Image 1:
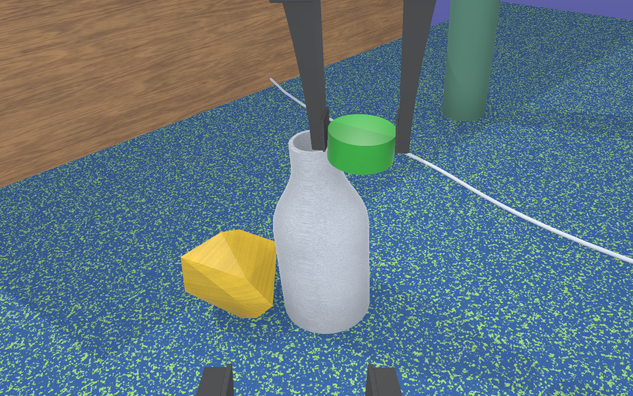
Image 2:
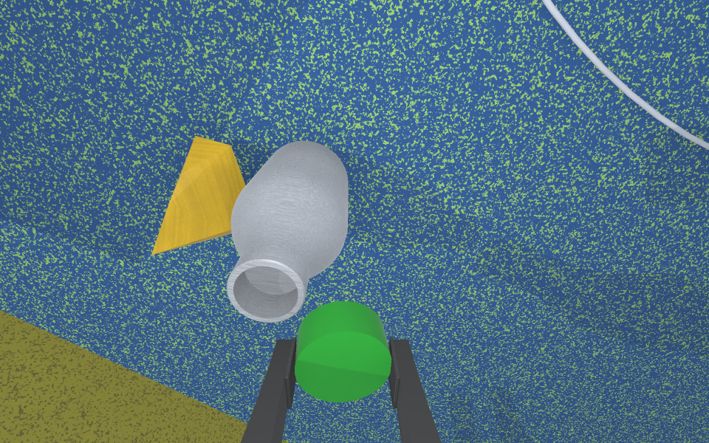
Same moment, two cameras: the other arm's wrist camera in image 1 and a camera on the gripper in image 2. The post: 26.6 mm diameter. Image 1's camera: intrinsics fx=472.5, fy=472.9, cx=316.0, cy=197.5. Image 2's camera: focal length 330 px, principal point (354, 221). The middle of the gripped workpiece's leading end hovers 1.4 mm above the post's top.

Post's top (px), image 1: (314, 140)
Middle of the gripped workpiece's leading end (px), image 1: (360, 157)
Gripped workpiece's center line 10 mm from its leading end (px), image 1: (361, 138)
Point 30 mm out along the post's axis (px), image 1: (309, 84)
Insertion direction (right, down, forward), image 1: [0.07, 0.82, 0.57]
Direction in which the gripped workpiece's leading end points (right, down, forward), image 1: [-0.01, 0.82, 0.58]
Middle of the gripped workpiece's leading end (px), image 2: (341, 335)
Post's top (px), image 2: (265, 293)
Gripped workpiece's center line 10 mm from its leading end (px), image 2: (343, 357)
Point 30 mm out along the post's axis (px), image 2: (239, 366)
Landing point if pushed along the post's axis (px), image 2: (341, 332)
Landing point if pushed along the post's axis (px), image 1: (360, 159)
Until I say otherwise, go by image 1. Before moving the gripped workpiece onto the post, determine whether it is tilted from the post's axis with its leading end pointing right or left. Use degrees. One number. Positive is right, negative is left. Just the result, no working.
-5
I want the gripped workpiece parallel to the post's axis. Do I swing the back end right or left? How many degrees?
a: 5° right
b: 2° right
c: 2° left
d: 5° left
d
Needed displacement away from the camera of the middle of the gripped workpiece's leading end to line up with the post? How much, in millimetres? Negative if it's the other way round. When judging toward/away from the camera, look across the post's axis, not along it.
21.6
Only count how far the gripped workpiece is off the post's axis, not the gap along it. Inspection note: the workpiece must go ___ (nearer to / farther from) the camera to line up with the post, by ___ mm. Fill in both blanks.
Farther from, 21.6 mm
